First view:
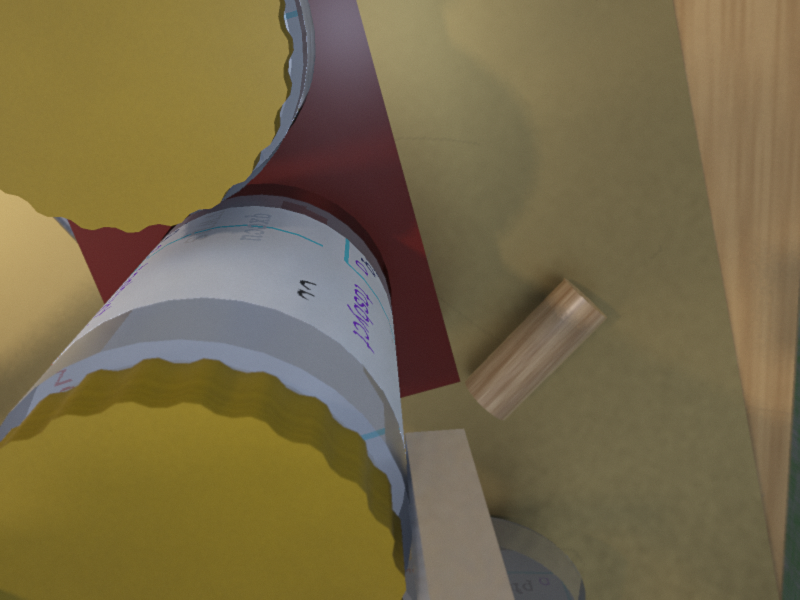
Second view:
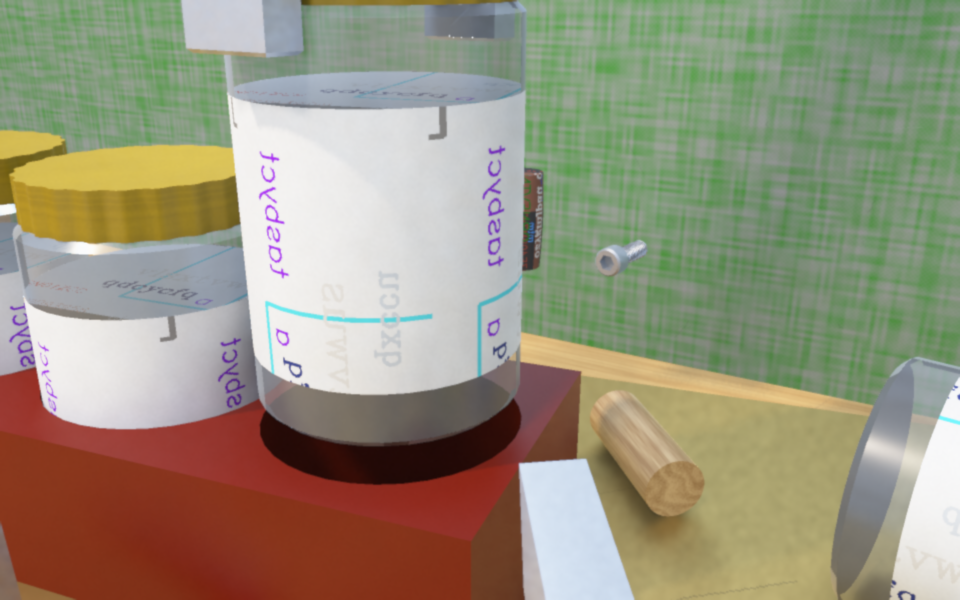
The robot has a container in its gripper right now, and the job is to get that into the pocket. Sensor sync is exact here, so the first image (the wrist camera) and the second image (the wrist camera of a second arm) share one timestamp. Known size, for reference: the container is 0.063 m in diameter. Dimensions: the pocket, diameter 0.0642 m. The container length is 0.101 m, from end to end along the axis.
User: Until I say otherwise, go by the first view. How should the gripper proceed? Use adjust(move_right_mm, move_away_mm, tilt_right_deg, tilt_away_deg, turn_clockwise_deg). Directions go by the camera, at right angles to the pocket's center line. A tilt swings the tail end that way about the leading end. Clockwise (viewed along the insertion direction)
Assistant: adjust(0.0, 0.1, 1, -1, 0)
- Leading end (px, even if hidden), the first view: x=267, y=314
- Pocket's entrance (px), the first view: x=270, y=303
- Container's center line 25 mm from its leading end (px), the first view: x=254, y=356
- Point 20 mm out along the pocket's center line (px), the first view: x=262, y=332
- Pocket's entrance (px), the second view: x=392, y=415
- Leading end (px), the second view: x=391, y=384
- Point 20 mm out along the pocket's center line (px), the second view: x=390, y=340
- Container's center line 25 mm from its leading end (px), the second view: x=387, y=288
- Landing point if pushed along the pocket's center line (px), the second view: x=392, y=415
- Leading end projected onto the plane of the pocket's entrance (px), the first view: x=270, y=303
